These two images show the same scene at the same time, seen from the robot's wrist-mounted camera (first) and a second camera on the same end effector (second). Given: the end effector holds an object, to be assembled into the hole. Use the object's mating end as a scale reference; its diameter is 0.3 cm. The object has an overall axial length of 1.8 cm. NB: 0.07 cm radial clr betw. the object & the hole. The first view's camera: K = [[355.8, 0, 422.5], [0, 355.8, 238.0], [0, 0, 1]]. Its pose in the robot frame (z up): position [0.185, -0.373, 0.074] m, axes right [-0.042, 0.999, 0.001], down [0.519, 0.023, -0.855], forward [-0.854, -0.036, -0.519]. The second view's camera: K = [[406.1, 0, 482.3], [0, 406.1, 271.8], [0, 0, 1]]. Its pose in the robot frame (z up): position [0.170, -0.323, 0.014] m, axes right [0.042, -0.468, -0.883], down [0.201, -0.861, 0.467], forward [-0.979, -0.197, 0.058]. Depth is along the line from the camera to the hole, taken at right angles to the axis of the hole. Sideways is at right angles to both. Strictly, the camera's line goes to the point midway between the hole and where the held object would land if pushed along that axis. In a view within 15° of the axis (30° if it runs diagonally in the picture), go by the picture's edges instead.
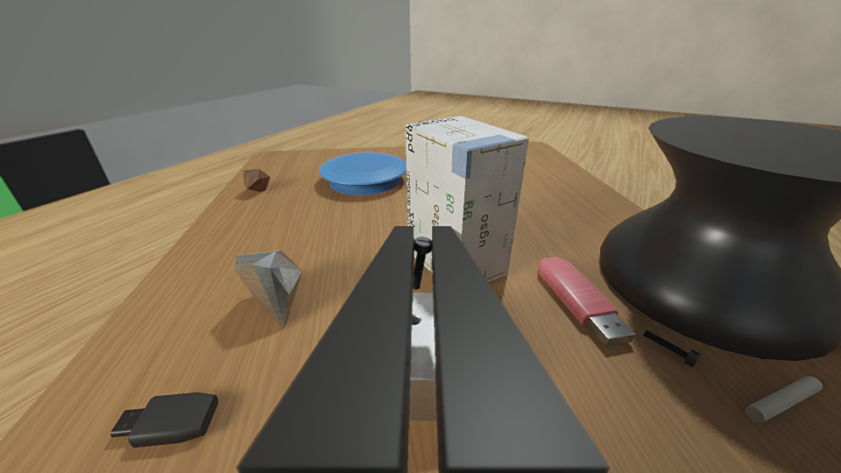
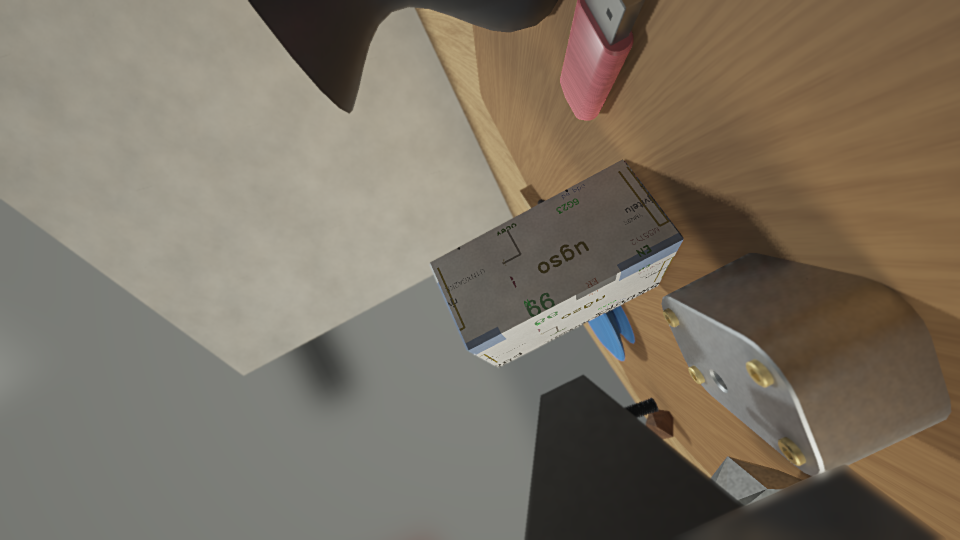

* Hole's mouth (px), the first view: (414, 319)
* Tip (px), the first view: (415, 287)
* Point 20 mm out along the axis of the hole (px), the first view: (413, 272)
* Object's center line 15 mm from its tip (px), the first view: (422, 248)
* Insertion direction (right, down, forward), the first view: [0.00, 0.85, 0.52]
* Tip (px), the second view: (655, 404)
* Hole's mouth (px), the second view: (718, 380)
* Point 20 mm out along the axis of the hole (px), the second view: (629, 424)
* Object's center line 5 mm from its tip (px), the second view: (632, 412)
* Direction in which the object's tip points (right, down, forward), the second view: [0.94, -0.34, -0.03]
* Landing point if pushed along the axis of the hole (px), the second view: (713, 375)
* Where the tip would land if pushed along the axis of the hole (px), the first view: (416, 317)

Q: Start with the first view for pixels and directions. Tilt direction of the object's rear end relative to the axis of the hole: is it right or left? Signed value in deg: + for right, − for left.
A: 8.3

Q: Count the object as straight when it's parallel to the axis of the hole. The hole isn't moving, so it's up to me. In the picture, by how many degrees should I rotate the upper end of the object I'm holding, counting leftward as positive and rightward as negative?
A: 8.3°

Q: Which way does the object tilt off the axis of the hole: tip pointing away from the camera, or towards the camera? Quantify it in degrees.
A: Away, 0.5 degrees

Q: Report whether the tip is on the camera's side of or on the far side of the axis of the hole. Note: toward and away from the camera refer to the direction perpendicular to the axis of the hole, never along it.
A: Far side

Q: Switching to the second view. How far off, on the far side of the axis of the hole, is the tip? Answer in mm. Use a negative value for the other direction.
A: 0.6
